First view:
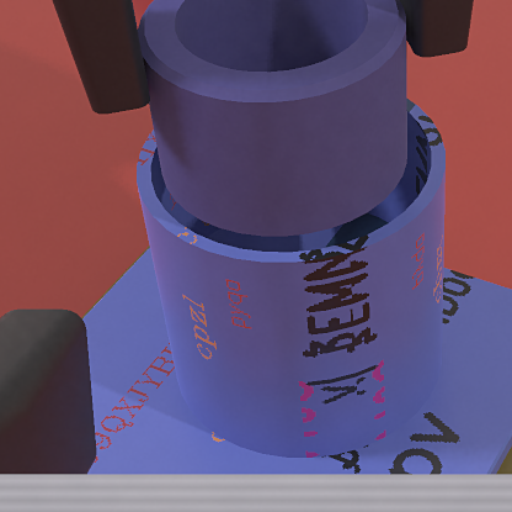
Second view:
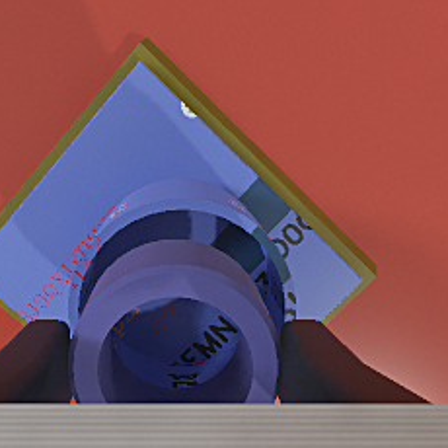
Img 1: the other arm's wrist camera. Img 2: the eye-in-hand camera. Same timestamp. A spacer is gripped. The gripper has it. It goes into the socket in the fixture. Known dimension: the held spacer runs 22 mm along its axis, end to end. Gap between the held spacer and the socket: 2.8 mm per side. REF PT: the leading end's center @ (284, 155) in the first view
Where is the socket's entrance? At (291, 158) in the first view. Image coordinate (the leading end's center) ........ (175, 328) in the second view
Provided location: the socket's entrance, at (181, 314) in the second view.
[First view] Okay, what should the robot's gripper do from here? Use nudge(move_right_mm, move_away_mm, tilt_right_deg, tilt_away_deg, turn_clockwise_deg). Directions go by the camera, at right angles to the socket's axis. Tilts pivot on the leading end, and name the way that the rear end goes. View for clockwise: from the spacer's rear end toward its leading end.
nudge(0.9, 2.4, 0, 0, 0)
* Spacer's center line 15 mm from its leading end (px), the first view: (276, 63)
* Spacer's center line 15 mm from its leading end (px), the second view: (175, 356)
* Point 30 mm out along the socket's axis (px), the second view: (184, 372)
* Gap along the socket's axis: 2 mm
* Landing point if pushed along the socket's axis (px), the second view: (175, 324)
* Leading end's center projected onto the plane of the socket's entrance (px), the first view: (286, 169)
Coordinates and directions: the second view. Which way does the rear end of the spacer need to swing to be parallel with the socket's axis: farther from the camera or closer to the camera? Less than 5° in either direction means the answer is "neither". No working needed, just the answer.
neither
